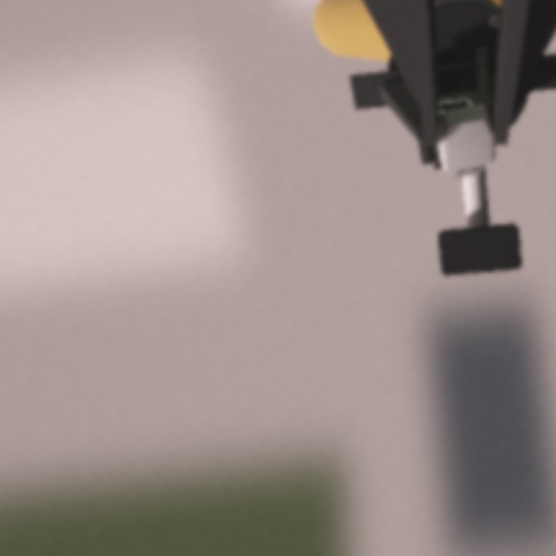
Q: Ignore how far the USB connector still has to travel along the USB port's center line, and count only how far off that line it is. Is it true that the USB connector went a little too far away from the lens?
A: No
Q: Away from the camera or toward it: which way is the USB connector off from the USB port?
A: toward
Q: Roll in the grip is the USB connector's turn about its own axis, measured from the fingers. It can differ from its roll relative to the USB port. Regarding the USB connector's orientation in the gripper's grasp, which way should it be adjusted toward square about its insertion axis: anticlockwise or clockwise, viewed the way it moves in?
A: Clockwise
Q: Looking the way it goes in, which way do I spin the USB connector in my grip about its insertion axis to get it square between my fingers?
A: Clockwise
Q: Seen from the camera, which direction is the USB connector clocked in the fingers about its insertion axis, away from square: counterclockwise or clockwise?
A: counterclockwise
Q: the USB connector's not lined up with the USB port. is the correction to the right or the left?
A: to the left
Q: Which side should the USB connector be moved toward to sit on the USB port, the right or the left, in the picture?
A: left
